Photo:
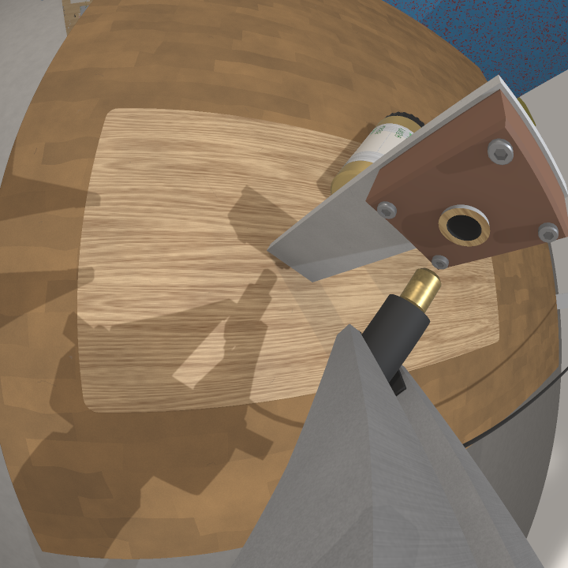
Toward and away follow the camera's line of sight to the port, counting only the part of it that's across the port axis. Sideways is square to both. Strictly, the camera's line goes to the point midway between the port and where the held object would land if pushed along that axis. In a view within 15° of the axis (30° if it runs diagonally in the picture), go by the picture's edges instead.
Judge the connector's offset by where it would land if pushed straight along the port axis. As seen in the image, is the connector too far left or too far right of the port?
Too far left
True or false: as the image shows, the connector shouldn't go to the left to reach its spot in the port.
True
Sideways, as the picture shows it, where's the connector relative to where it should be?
Too far left
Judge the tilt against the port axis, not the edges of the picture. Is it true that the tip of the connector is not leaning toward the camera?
No
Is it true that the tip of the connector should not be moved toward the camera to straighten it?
Yes
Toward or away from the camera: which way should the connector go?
Toward the camera
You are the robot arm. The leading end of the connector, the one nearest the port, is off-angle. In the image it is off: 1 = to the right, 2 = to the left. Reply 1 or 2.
1
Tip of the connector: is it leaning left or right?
Right.
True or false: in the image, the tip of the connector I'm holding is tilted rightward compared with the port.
True
